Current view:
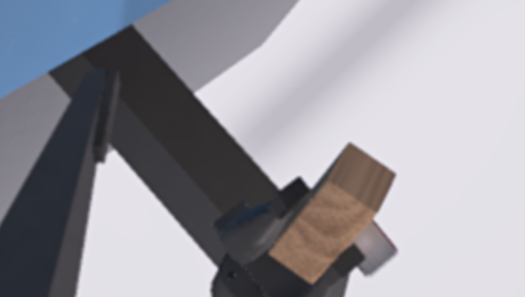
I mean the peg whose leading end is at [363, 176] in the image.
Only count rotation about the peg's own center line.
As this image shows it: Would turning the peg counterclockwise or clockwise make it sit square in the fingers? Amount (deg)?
Clockwise, 19°
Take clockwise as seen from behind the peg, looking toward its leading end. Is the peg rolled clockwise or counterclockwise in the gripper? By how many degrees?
Clockwise, 19°
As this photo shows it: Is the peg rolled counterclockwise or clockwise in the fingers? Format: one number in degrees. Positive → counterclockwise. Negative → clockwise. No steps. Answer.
19
